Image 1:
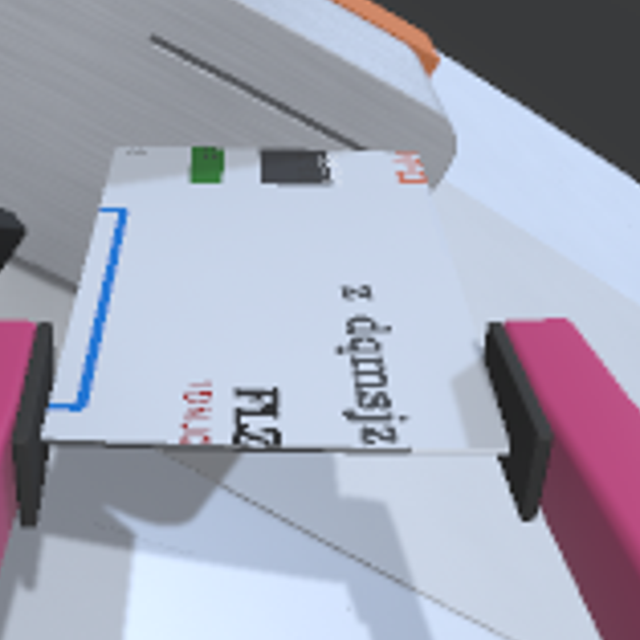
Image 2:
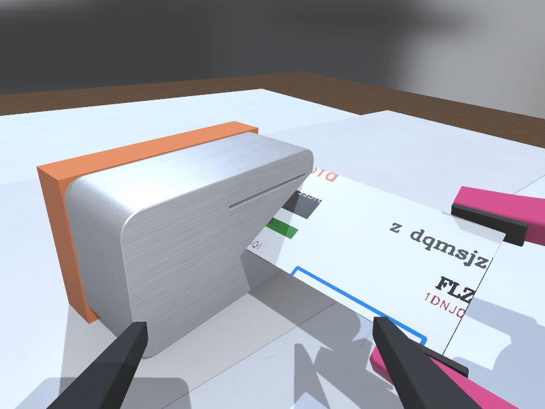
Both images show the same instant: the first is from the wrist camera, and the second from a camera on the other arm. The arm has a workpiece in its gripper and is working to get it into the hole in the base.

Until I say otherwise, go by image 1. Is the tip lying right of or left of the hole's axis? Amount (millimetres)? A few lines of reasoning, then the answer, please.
Tip at (267, 150), hole at (282, 108)
Gap along the axis ≈ 7.5 mm
Pushed straight in, it lands at (265, 134)
Its miss has a component of 20.0 px left
Scale that way ≈ 5.45 px/mm
Offset = 20.0 / 5.45 = 3.7 mm
=> left, 3.7 mm

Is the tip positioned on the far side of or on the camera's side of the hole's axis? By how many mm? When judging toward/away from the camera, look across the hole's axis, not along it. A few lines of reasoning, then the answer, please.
Image 1: tip at (267, 150), hole at (282, 108)
Image 2: tip at (283, 206), hole at (271, 189)
Let g be the gap along the axis, d the offset away from image 1's camera, and s the offset to the right in image 1
s ≈ -3.7 mm
In image 1 it looks 7.0 mm out along the axis: 0.37 g + 0.93 d + 0.02 s = 7.0
In image 2 it looks 7.8 mm out along the axis: 0.81 g + 0.54 d + 0.22 s = 7.8
Solving: g = 7.6 mm, d = 4.6 mm
=> far side, 4.6 mm

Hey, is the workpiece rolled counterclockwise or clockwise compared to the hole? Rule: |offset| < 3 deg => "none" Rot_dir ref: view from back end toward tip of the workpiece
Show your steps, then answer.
Across its tip, its midline runs from (124, 148) to (409, 154)
Matched to the hole, that would run from (140, 83) to (386, 215)
So it's rolled about 29° counterclockwise
=> counterclockwise

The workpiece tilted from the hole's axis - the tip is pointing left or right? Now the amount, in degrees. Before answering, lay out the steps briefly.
Tip at (267, 150)
50 mm back along its center line: (272, 291)
If it were straight, that would be at (282, 292)
The difference has a component of 9.5 px left
At about 7.15 px/mm, that's 9.5 / 7.15 = 1.3 mm
Its back end leans asin(1.3 / 50) = 1° that way, so its tip points right
=> right, 1 deg

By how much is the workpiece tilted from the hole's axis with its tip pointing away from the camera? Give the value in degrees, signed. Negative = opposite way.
1

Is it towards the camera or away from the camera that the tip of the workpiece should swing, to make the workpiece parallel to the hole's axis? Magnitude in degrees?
towards, 1 deg
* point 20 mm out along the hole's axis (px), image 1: (288, 152)
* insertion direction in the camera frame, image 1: [0.02, -0.47, 0.88]
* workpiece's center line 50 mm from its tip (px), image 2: (379, 249)
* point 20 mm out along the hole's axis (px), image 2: (305, 203)
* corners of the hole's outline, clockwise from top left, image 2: (230, 206), (304, 173), (304, 176), (230, 208)
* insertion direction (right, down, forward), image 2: [-0.76, -0.31, 0.57]
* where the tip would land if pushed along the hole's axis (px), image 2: (270, 200)

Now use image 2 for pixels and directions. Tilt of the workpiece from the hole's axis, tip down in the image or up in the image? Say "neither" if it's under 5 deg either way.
neither

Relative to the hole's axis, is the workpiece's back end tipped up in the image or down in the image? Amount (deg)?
down, 1 deg
